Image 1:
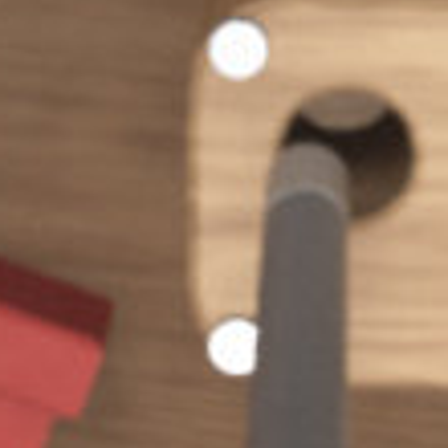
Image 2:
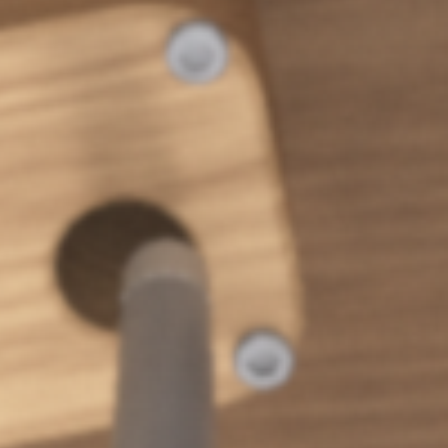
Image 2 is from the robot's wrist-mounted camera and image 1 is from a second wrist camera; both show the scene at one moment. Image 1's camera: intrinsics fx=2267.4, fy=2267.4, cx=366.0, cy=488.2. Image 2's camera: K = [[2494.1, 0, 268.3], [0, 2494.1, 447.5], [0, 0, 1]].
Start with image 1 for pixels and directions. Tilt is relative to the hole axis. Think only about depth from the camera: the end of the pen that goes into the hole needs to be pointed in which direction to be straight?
Away from the camera
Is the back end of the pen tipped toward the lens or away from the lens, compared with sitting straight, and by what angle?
Away from the lens, 6°
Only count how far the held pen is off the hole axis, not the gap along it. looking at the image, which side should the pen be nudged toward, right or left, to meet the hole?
right
